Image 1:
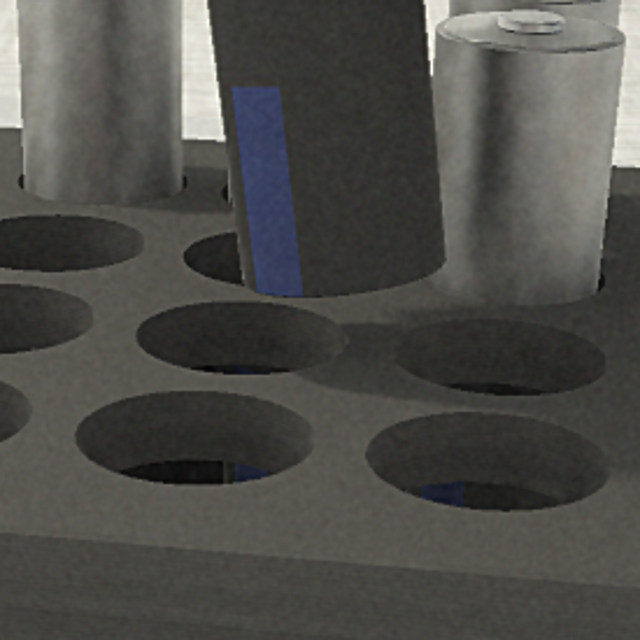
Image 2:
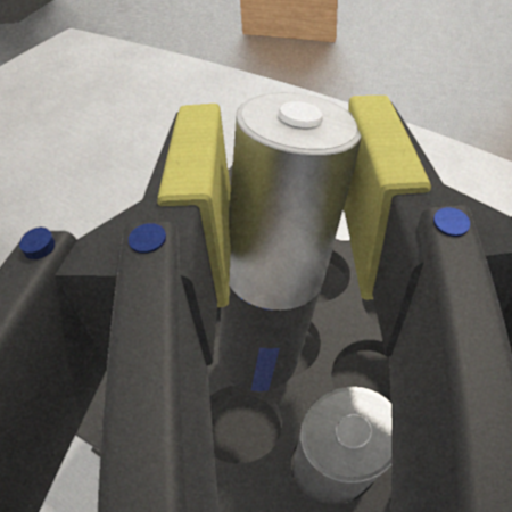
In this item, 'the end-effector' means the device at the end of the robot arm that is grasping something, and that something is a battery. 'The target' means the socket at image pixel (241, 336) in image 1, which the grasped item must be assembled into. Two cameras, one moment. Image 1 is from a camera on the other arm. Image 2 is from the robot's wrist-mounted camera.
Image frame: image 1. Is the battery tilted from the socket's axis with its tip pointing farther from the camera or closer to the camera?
Closer
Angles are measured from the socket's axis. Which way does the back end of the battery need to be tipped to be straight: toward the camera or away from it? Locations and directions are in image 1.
The back end needs to be tipped toward the camera.
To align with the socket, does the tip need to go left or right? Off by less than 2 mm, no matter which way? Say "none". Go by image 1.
Left
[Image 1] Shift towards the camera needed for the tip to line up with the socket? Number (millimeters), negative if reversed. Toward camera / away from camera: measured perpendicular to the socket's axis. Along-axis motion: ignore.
-3.6
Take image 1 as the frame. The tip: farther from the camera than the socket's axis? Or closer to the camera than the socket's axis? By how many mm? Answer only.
3.6 mm closer
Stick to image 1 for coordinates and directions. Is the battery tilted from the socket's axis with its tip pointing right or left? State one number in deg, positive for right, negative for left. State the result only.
8
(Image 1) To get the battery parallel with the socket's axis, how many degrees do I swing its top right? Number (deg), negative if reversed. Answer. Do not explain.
8
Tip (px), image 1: [344, 273]
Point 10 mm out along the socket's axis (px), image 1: [243, 244]
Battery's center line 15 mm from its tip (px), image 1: [328, 123]
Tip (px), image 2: [257, 357]
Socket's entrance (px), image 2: [281, 342]
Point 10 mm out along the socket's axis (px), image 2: [282, 325]
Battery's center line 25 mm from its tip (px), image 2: [269, 298]
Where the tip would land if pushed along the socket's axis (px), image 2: [258, 370]
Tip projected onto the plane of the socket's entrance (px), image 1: [341, 351]
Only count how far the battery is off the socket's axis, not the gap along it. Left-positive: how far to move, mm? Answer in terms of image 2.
-6.7 mm
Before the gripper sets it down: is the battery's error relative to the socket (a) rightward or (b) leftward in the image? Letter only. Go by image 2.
b
